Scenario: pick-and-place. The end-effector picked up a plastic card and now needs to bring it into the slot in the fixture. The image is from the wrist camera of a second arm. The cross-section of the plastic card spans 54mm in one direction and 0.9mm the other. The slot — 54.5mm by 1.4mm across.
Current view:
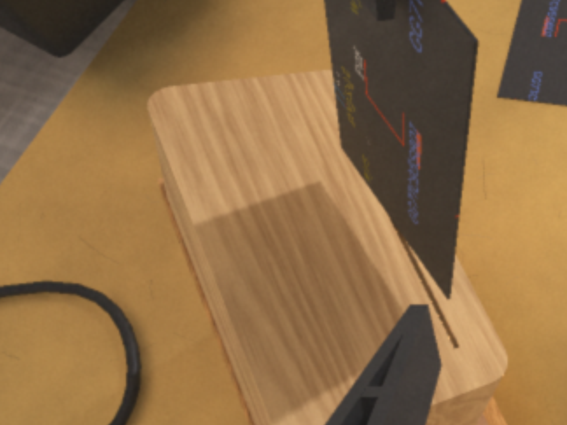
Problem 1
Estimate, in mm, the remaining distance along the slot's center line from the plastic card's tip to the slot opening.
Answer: 11.4 mm
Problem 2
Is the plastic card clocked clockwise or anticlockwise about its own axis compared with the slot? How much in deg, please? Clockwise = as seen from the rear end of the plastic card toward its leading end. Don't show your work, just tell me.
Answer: anticlockwise, 7.5 deg
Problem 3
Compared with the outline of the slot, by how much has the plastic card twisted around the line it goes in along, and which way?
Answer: Anticlockwise, 7.5°.
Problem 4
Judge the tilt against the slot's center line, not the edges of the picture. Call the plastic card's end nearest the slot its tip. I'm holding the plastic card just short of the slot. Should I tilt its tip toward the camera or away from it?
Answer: Toward the camera.
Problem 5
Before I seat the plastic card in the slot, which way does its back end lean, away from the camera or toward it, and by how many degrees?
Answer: Toward the camera, by 3.5 degrees.
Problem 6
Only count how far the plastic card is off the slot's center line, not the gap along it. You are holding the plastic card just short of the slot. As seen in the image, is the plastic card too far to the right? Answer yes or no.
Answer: No
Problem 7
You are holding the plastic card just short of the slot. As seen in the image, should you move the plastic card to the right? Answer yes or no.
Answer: Yes
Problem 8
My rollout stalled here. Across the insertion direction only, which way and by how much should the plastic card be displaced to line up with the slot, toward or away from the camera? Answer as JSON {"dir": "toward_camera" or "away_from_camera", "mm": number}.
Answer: {"dir": "toward_camera", "mm": 4.5}
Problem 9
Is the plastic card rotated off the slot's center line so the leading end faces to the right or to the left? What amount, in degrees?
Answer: right, 6.1 deg
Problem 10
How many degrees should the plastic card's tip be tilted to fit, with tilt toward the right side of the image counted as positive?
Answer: -6.1°
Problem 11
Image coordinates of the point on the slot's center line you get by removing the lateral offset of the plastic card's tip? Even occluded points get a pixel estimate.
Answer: (421, 241)
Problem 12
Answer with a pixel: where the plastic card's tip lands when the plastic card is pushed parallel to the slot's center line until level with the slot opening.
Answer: (389, 245)
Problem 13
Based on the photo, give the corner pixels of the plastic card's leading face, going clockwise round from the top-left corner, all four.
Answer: (343, 151), (346, 150), (447, 294), (444, 296)
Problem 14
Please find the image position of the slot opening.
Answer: (415, 264)
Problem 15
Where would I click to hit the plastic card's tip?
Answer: (393, 220)
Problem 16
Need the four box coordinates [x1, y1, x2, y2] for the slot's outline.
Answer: [376, 190, 458, 345]
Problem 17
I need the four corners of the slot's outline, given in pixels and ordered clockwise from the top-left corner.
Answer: (376, 191), (380, 190), (458, 343), (453, 345)
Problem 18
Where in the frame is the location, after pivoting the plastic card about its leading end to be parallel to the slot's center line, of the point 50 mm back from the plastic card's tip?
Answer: (419, 81)
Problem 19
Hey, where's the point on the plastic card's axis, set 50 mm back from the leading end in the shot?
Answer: (390, 85)
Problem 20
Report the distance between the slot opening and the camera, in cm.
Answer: 21.0 cm
